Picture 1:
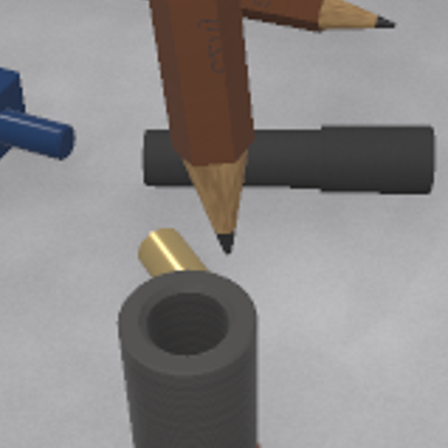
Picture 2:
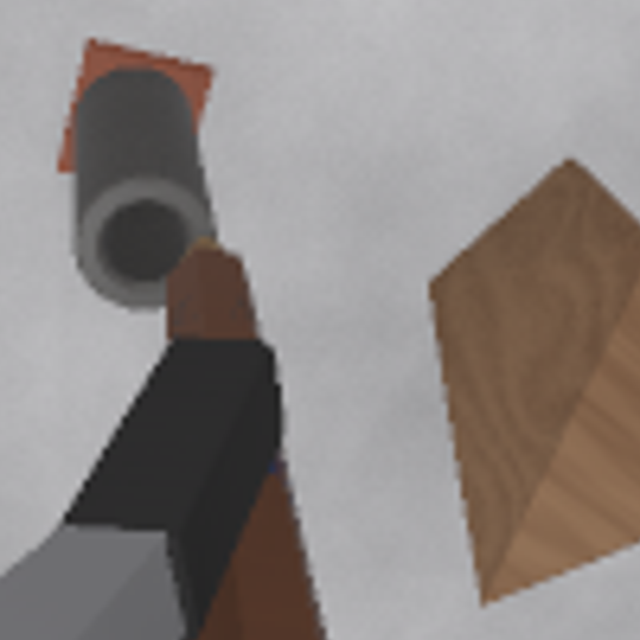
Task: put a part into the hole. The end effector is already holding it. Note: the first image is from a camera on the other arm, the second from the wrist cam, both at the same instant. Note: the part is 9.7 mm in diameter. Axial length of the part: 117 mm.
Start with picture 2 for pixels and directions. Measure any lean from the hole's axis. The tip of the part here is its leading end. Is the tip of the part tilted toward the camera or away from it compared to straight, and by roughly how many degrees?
Away from the camera, 7°
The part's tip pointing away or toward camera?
away
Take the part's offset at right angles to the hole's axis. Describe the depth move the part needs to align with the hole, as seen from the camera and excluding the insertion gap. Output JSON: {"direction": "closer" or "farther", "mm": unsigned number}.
{"direction": "farther", "mm": 3}
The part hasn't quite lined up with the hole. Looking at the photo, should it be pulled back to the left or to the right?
It should be pulled back to the left.
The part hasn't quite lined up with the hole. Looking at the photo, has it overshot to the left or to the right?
It has overshot to the right.
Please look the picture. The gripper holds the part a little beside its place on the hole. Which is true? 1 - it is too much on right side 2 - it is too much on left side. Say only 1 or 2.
1
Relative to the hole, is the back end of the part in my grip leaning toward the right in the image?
No
